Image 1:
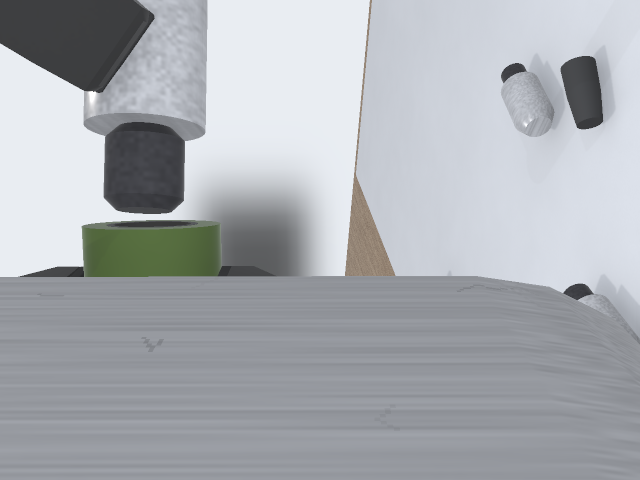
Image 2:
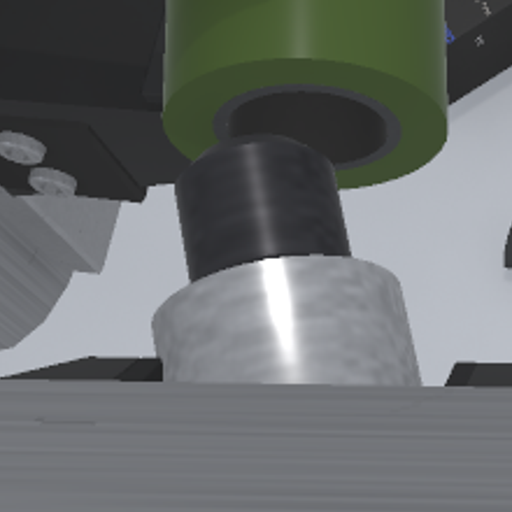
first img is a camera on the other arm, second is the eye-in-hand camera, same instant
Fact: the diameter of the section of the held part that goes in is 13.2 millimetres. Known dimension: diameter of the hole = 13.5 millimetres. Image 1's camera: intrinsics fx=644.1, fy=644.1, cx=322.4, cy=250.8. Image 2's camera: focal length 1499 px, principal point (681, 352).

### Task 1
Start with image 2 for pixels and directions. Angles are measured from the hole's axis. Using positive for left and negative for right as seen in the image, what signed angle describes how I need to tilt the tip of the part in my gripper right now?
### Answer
-10°
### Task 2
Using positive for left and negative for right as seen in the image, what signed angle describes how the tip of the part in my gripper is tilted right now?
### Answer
10°
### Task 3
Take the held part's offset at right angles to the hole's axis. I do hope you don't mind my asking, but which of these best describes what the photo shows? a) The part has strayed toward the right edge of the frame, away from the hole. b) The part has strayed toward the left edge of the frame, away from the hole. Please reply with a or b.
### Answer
b
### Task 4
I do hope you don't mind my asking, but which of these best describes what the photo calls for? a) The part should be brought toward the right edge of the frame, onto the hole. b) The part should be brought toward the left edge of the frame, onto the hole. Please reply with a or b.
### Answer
a
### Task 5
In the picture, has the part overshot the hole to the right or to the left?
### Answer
It has overshot to the left.
